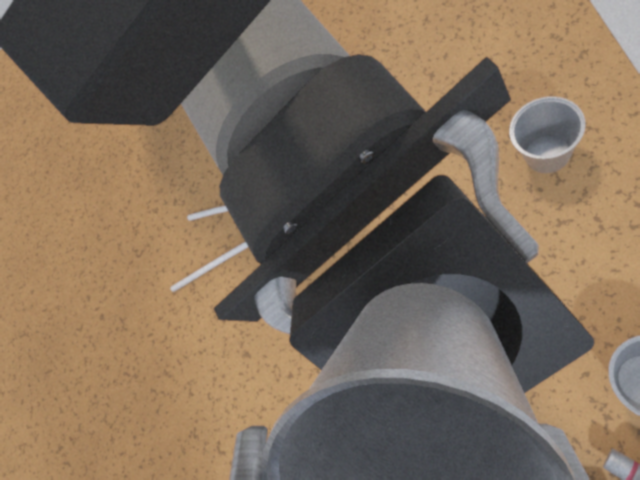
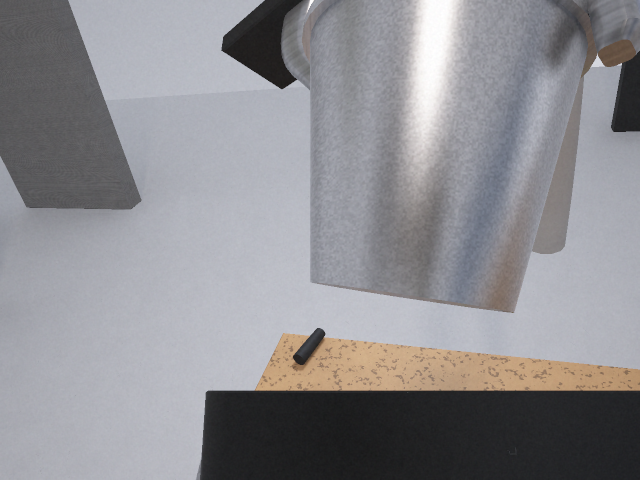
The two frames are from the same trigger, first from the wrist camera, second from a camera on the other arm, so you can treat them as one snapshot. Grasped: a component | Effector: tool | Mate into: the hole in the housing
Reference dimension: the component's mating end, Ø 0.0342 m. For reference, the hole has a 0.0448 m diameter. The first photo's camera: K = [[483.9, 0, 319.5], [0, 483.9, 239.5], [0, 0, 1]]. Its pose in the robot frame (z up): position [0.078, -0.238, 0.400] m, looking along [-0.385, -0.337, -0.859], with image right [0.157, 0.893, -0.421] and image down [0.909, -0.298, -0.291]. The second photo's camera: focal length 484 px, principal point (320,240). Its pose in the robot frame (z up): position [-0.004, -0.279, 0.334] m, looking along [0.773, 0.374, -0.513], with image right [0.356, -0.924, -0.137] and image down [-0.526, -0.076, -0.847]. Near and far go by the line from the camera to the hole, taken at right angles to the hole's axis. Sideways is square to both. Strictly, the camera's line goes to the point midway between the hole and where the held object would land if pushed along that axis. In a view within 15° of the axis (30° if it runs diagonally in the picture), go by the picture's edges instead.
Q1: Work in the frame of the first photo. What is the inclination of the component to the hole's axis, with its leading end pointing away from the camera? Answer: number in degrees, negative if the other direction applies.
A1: +6.7

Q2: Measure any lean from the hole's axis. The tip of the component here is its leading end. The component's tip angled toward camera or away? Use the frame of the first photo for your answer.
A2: away

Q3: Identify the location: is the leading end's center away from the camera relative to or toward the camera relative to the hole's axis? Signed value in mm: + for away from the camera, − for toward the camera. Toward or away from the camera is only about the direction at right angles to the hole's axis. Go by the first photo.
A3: -14

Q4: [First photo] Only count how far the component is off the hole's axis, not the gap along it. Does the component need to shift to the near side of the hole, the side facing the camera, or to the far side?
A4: far

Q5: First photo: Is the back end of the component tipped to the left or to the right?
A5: left

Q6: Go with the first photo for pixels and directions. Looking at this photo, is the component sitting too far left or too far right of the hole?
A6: It's sitting too far left.

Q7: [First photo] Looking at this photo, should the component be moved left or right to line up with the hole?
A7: It should be moved right.

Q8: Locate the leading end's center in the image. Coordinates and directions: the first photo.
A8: (423,345)

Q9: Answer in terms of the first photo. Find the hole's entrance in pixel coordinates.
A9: (442,343)

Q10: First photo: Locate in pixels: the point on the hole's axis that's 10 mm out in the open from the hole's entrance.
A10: (451,367)

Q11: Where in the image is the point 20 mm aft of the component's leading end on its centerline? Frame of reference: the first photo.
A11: (418,401)

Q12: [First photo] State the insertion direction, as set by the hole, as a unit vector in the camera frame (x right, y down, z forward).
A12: [0.00, -0.42, 0.91]

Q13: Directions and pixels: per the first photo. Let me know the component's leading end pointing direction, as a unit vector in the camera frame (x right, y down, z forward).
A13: [0.24, -0.38, 0.89]

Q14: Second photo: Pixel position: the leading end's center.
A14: (407,297)

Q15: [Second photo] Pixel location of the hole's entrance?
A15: (404,390)

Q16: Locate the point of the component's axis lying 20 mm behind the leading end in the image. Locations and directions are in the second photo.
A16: (422,184)

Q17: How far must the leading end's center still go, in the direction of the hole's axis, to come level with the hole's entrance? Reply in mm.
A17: 15 mm

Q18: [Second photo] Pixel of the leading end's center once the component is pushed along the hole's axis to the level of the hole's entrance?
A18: (413,390)

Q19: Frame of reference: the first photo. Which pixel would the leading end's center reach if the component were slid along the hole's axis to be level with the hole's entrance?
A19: (412,310)
